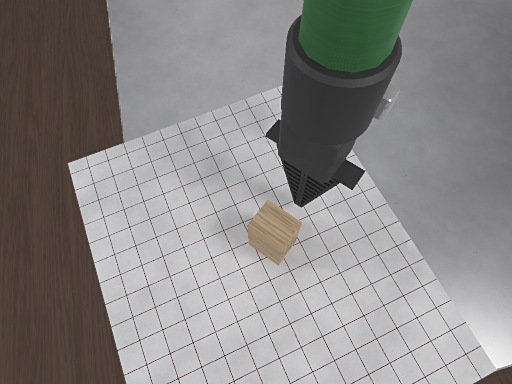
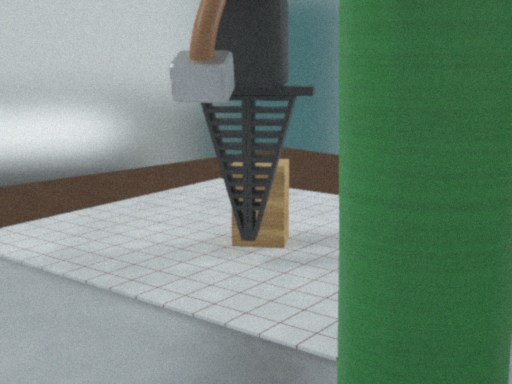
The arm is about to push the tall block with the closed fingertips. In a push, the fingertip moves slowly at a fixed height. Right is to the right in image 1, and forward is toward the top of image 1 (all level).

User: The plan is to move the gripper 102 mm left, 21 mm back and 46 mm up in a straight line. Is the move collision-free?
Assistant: No.
